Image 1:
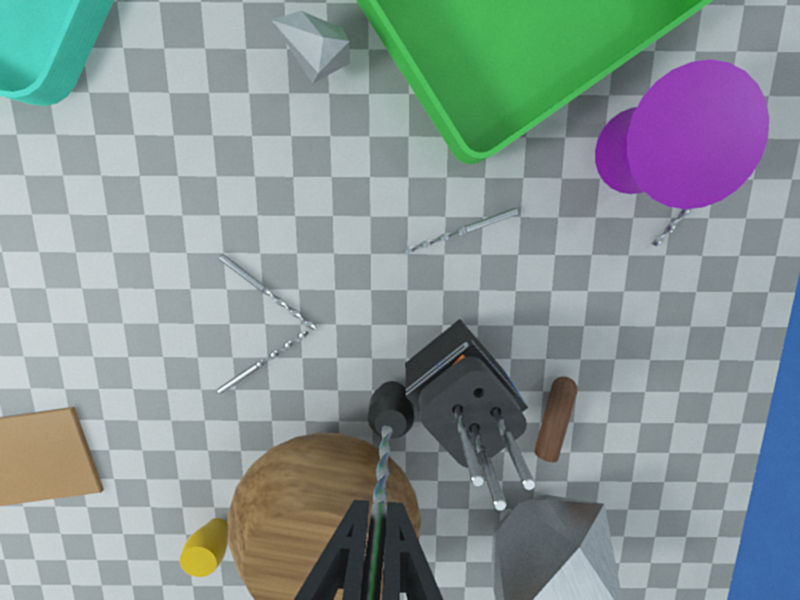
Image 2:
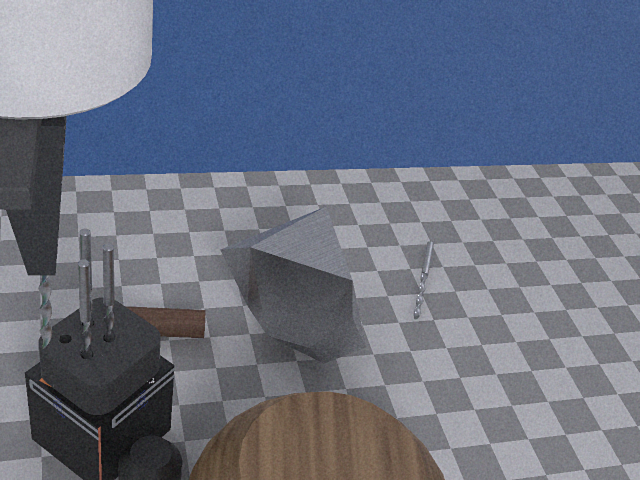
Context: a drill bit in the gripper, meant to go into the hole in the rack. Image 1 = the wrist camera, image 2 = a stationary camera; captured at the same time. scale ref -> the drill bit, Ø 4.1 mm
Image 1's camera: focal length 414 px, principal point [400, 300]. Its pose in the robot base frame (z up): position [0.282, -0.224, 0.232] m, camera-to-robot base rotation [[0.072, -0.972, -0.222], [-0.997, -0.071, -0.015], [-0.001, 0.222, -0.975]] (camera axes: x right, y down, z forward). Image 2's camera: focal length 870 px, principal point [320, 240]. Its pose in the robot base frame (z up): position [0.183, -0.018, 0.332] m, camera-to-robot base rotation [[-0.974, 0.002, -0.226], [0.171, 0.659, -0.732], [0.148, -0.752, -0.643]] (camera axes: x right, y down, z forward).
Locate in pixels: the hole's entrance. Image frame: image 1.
[479, 393]

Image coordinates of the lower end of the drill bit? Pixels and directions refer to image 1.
[388, 428]

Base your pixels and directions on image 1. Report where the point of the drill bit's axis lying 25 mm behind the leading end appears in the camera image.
[382, 478]

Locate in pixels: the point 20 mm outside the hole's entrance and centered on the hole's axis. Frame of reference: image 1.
[488, 415]

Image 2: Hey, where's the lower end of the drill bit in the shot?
[46, 344]

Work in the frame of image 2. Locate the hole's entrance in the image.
[65, 338]

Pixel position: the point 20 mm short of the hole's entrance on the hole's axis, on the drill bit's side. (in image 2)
[63, 303]

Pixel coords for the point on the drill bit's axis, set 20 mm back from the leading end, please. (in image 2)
[45, 303]

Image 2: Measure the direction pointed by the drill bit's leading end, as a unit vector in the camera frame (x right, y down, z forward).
[-0.19, 0.73, 0.65]

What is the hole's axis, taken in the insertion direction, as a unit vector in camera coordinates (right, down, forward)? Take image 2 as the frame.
[-0.15, 0.75, 0.64]

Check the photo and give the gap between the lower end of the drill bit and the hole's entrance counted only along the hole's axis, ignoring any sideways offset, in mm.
40

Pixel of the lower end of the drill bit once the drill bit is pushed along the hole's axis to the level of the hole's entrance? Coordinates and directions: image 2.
[51, 418]

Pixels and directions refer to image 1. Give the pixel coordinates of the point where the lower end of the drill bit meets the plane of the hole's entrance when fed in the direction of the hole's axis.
[390, 380]

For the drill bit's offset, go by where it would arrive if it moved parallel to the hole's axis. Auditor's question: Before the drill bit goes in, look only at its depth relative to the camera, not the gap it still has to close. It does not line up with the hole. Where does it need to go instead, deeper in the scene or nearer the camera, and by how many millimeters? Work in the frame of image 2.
Deeper in the scene, 39 mm

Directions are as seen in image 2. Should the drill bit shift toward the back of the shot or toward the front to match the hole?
Toward the back

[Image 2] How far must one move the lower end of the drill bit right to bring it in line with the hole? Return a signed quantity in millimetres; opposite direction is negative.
7

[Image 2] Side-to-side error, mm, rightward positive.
-7 mm

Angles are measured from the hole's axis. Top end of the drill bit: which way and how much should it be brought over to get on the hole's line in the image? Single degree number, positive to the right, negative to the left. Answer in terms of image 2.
-2°

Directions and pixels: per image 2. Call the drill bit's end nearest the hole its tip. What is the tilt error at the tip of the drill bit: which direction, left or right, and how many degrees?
Left, 2°

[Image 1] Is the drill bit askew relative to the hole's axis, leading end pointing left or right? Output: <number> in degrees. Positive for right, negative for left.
2

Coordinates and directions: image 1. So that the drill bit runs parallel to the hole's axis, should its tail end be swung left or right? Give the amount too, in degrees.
2° right
